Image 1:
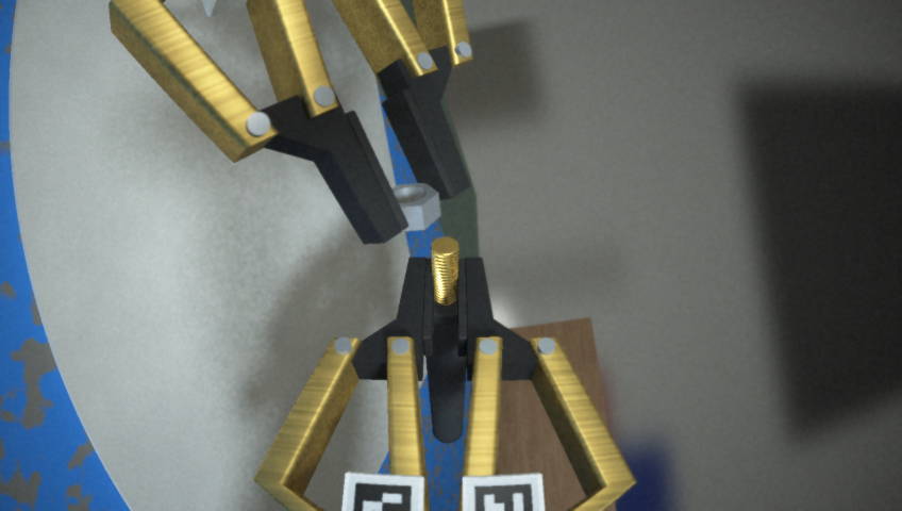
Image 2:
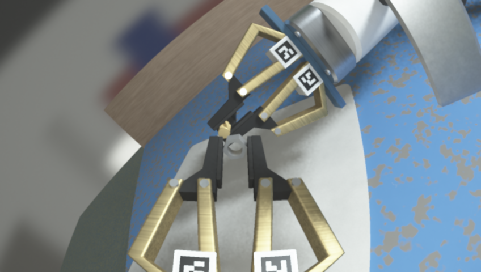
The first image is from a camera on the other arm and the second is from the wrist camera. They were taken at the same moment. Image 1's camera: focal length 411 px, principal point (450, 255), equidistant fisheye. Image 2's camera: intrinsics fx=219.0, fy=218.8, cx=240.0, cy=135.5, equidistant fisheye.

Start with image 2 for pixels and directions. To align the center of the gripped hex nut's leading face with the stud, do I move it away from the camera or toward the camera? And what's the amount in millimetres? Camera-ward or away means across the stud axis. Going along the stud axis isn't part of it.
Toward, 2.9 mm
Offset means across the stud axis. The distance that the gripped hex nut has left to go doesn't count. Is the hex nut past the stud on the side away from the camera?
Yes
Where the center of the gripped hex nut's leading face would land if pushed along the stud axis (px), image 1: (414, 253)
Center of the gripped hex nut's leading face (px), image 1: (412, 218)
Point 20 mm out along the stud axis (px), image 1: (444, 184)
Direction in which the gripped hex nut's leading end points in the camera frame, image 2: [0.04, -0.42, 0.91]
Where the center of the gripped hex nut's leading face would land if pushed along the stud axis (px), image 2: (235, 138)
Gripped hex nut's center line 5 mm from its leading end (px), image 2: (235, 147)
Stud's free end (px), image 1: (444, 245)
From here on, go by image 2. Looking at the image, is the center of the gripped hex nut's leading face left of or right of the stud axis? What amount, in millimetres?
Right, 8.2 mm
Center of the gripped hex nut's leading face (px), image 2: (235, 144)
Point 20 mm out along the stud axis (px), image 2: (221, 141)
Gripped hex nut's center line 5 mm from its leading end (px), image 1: (409, 201)
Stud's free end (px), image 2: (223, 133)
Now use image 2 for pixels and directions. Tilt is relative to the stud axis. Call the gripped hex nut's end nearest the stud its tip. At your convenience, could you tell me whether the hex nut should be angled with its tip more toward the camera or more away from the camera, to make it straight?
Away
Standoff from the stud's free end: 11.9 mm
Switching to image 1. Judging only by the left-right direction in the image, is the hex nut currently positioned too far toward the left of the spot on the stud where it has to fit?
Yes
